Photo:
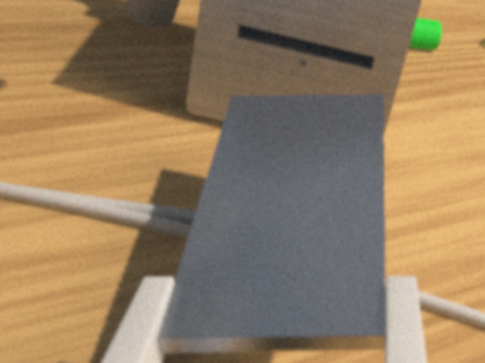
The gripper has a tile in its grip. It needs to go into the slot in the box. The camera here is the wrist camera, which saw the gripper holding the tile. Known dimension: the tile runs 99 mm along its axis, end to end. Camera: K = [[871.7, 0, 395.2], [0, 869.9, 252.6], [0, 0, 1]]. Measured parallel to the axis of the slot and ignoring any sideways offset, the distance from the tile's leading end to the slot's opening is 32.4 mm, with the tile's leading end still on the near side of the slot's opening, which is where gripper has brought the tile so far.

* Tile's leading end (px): [308, 101]
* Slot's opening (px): [306, 47]
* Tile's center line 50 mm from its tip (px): [293, 199]
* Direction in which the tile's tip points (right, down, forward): [-0.02, -0.59, 0.81]
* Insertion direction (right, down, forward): [-0.01, -0.57, 0.82]
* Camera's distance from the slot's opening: 27.4 cm
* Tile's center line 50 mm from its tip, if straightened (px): [292, 193]
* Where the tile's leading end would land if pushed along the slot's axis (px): [315, 56]
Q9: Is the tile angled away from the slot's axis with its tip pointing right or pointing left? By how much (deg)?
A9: Left, 1°
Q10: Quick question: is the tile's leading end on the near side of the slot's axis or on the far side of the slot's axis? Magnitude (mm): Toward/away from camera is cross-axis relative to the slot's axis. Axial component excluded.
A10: Far side, 2.3 mm
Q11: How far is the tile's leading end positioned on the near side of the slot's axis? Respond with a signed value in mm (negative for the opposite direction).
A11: -2.3
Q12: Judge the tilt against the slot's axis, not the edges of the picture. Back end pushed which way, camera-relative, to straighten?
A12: Toward the camera.
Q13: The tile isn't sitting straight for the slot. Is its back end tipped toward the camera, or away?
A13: Away
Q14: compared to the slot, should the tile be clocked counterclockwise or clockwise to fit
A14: clockwise
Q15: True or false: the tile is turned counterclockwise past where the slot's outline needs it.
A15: True
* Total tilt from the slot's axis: 2°
